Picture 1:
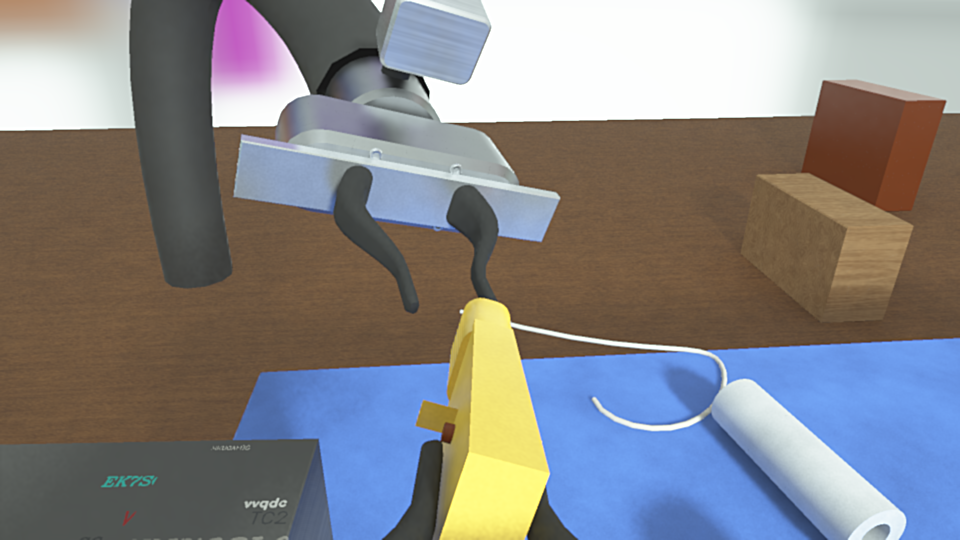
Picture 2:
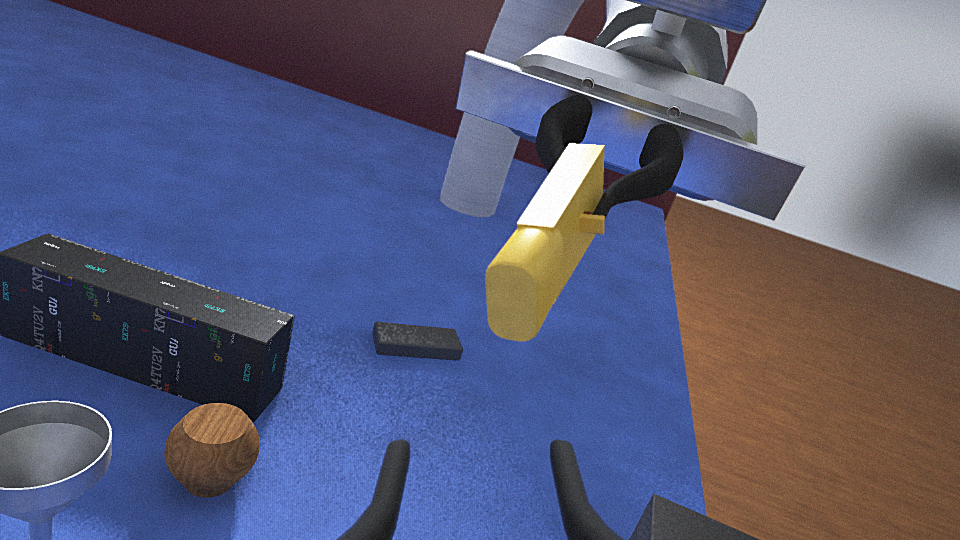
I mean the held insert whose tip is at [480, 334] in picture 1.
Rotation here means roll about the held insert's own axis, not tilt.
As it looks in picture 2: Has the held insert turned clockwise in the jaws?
No

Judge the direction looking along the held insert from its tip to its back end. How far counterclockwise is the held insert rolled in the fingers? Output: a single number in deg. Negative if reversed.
17

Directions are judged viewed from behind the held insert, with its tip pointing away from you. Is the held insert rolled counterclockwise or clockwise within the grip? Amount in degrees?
Clockwise, 17°

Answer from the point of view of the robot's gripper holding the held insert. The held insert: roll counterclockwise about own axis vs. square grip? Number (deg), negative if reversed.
-17
